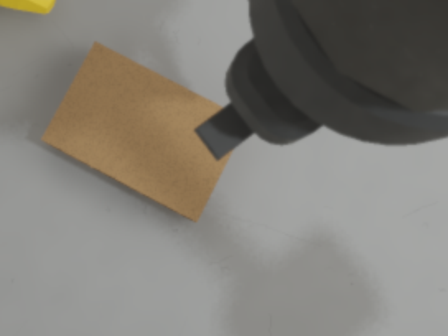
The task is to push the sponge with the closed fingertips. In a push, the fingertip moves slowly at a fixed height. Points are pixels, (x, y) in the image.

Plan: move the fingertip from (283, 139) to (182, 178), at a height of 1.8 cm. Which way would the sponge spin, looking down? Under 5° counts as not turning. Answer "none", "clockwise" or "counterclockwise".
clockwise
